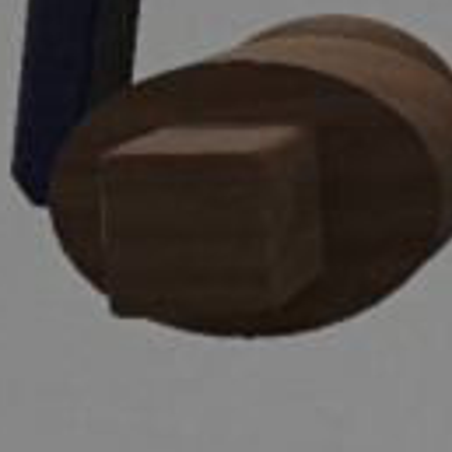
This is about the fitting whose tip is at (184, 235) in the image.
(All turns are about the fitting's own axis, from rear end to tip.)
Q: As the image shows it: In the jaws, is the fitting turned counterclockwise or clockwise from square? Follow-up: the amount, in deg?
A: counterclockwise, 10.2°

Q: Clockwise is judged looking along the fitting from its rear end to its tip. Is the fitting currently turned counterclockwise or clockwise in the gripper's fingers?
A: clockwise
